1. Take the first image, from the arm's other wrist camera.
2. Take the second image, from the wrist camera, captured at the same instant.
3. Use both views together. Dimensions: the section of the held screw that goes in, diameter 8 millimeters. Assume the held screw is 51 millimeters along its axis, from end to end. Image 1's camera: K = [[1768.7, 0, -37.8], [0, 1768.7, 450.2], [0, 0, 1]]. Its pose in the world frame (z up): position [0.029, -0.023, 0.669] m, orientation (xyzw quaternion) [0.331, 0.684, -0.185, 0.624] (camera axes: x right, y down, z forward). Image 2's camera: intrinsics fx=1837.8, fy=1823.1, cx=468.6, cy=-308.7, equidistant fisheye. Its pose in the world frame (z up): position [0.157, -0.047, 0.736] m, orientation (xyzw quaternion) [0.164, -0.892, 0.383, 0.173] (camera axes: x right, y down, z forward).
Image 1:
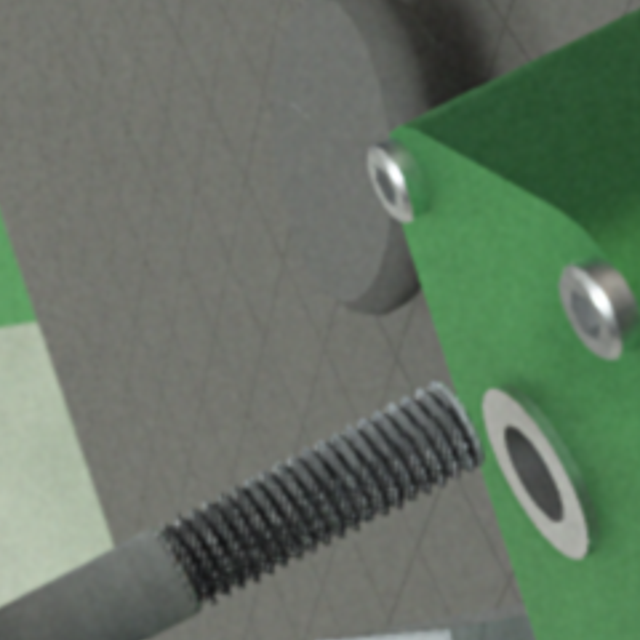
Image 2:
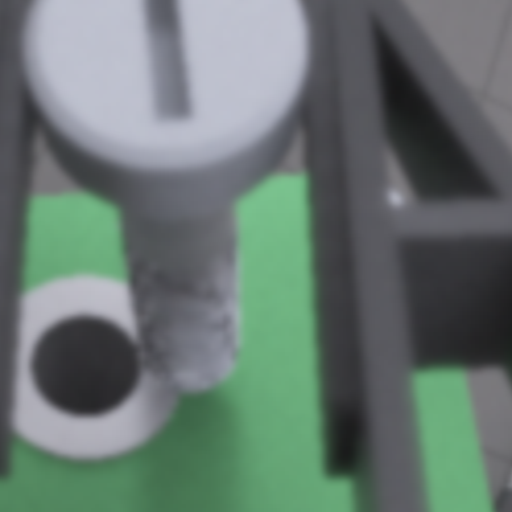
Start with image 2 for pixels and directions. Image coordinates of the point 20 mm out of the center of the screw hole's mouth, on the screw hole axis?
(70,274)
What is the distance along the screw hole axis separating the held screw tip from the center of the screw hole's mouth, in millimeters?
5 mm
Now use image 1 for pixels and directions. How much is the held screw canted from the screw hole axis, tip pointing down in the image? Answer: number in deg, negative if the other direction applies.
-1
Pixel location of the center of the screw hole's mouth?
(533,474)
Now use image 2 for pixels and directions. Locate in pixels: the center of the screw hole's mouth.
(85,365)
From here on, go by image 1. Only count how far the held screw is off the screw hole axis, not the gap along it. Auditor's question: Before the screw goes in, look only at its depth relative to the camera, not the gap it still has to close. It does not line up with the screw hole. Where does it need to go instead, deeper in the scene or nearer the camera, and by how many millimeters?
Deeper in the scene, 5 mm
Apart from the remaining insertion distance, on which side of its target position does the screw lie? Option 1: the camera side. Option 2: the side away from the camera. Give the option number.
1
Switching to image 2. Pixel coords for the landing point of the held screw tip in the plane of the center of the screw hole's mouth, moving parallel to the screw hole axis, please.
(189,366)
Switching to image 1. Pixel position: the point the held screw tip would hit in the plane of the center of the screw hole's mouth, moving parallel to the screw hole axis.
(513,396)
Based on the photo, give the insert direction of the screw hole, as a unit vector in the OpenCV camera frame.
[0.90, -0.44, 0.01]
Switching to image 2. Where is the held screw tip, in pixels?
(189,346)
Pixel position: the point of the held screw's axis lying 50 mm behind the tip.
(164,40)
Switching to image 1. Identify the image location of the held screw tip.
(460,422)
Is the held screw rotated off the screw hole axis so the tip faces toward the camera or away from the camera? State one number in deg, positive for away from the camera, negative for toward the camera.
-1
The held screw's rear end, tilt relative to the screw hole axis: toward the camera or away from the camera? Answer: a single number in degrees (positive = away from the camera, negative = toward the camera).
1
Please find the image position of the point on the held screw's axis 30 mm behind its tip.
(127,595)
